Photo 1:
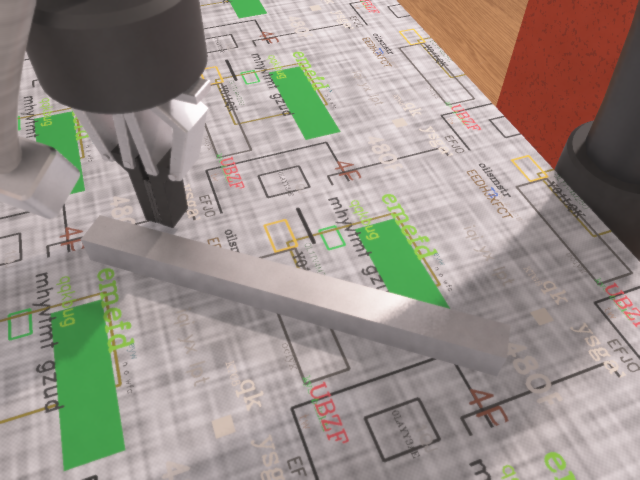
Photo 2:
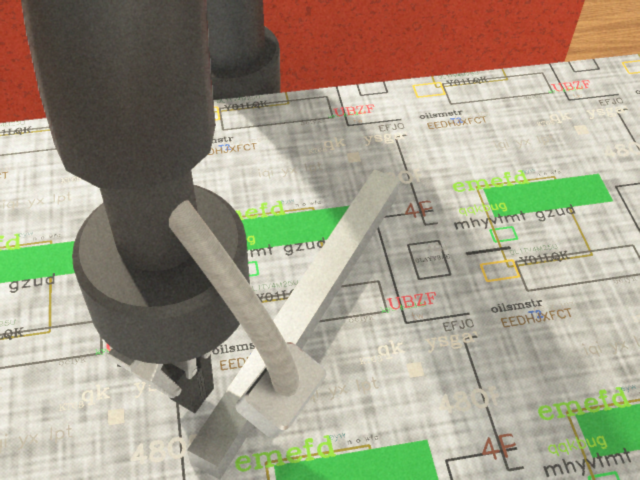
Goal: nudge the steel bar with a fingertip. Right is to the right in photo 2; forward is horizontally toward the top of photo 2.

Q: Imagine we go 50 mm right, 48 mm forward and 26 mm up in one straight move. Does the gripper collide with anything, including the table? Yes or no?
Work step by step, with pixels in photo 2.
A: Path of the gripper's tip: (192, 393) to (273, 308)
Height above the table: 13 mm to 39 mm
Nothing is in the way.
Answer: No
